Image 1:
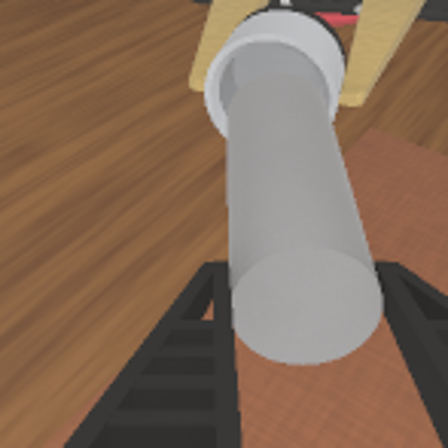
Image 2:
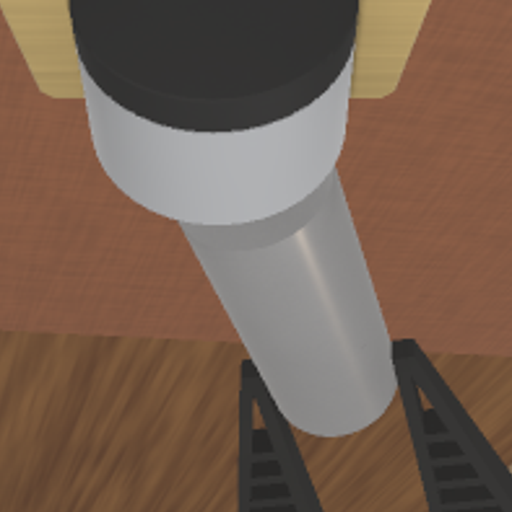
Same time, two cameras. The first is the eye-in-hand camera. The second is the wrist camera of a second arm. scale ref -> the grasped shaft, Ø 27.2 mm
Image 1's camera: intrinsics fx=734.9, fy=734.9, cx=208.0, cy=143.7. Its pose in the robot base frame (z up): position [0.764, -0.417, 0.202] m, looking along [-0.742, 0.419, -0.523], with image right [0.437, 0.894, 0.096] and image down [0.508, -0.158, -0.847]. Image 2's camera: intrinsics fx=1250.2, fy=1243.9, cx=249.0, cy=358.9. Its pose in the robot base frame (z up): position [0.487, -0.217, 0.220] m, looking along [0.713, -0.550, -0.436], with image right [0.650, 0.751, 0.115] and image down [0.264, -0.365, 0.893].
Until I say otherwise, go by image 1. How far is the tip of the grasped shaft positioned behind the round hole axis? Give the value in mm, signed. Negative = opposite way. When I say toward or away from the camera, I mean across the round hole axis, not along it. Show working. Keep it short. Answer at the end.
Image 1: tip at (277, 119), round hole at (269, 97)
Image 2: tip at (250, 179), round hole at (218, 119)
Let g be the gap along the axis, d the offset away from image 1's camera, and s the offset to the right in image 1
s ≈ 4.4 mm
In image 1 it looks 4.3 mm out along the axis: 0.44 g + 0.9 d - 0.02 s = 4.3
In image 2 it looks 9.6 mm out along the axis: 0.63 g - 0.75 d - 0.22 s = 9.6
Solving: g = 14.3 mm, d = -2.1 mm
Final answer: -2.1
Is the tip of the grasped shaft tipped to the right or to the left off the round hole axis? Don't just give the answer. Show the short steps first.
Tip at (277, 119)
50 mm back along its center line: (293, 228)
If it were straight, that would be at (235, 222)
The difference has a component of 55.8 px to the right
At about 4.83 px/mm, that's 55.8 / 4.83 = 11.6 mm
Its rear end leans asin(11.6 / 50) = 13° that way, so its tip points to the left
Final answer: Left
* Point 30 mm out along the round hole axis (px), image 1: (247, 146)
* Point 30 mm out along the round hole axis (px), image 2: (222, 230)
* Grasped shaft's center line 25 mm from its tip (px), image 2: (284, 258)
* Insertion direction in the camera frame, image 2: [0.00, -0.47, -0.88]
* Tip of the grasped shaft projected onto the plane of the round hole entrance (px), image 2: (250, 123)
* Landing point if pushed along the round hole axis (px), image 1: (286, 97)
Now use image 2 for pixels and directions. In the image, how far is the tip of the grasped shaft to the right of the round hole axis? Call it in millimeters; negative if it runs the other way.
4.8
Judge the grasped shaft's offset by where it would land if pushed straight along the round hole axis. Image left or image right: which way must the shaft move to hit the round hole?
Image left
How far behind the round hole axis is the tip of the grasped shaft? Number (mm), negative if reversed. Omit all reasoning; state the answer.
-0.7
